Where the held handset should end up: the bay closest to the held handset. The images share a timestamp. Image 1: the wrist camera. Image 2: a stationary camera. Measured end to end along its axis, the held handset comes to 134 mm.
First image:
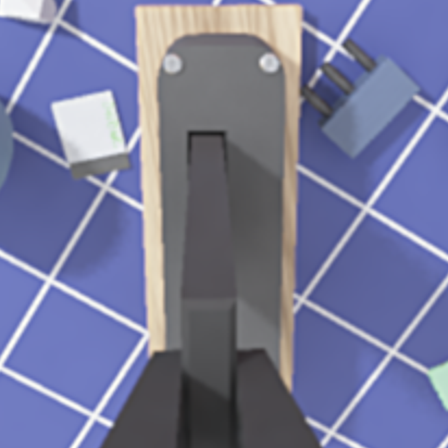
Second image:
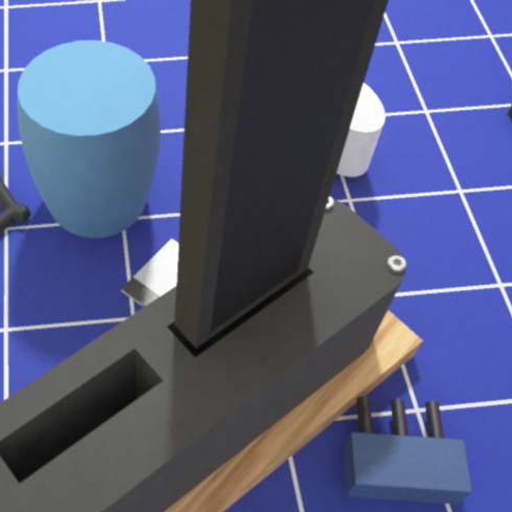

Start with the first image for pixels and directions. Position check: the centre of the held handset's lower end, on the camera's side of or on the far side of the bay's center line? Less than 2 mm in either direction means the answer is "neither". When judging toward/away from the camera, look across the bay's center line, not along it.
neither

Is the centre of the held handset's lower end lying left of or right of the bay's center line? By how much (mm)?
0 mm
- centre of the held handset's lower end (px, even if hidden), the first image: (207, 200)
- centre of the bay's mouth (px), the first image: (207, 200)
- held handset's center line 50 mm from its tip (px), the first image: (208, 252)
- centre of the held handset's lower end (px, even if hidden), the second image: (242, 298)
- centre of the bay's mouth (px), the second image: (242, 298)
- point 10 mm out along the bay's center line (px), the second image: (245, 280)
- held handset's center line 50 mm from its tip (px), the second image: (261, 193)
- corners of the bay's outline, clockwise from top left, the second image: (166, 326), (284, 245), (314, 272), (195, 357)
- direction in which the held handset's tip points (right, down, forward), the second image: [0.00, 0.55, 0.83]
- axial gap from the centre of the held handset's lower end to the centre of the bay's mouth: 0 mm
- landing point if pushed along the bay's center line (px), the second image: (242, 298)
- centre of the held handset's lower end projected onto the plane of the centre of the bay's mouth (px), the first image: (207, 200)
